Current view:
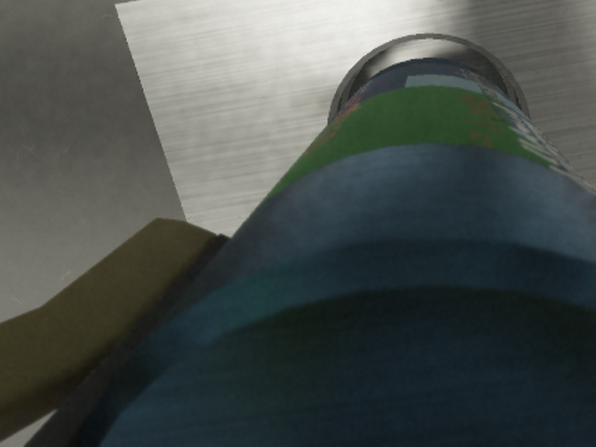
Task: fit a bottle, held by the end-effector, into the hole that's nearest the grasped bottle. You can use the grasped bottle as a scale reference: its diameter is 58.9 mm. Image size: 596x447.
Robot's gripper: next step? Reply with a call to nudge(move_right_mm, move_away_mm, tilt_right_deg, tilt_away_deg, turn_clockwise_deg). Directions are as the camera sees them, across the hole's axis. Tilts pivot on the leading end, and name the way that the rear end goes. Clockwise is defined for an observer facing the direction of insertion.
nudge(0.0, 0.0, 0, 0, 0)

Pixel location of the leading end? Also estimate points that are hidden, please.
[429, 148]

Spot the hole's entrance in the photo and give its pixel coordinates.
[428, 136]

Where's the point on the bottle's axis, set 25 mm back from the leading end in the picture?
[429, 179]

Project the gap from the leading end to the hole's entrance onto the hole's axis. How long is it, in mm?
13.3 mm

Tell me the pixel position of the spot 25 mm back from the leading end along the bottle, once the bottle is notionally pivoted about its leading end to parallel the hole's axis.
[429, 179]

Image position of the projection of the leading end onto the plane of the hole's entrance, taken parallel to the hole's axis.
[428, 136]

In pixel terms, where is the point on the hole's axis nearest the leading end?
[429, 148]
